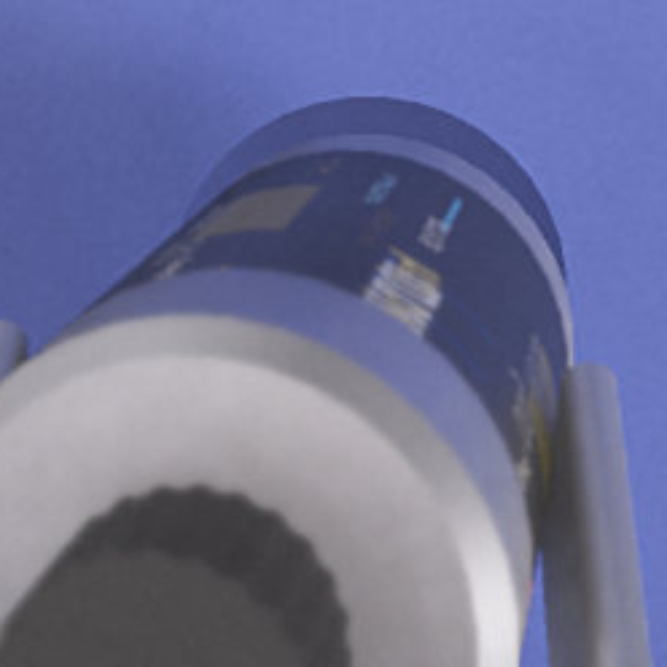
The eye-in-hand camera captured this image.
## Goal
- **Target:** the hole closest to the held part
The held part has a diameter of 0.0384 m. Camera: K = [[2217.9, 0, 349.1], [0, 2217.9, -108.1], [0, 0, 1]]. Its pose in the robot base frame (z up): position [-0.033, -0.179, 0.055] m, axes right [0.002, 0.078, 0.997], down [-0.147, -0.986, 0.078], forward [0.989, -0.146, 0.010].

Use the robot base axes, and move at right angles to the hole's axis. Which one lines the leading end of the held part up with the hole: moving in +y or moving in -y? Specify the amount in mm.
-y, 1.1 mm
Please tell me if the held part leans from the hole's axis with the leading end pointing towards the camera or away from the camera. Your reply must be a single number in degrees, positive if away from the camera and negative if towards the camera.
6
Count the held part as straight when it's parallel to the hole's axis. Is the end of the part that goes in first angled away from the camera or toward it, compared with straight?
away
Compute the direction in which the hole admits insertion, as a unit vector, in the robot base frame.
[1.00, 0.00, 0.00]
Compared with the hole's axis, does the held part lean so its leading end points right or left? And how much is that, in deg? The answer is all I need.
Right, 8°
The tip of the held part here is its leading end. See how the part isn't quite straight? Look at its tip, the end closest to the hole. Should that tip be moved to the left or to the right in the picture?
Left
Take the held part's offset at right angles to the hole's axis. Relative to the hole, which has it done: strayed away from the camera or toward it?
toward
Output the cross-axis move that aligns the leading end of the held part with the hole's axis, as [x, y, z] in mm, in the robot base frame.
[0.0, -1.1, 0.0]
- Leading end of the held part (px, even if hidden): [370, 332]
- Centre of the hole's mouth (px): [368, 289]
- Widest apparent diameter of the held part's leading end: 366 px
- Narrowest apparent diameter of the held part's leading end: 351 px
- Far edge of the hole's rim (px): [372, 477]
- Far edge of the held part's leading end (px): [371, 511]
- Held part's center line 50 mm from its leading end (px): [276, 496]
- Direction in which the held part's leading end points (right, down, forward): [0.14, -0.04, 0.99]
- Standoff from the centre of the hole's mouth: 15.9 mm
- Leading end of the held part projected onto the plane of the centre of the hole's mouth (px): [369, 279]
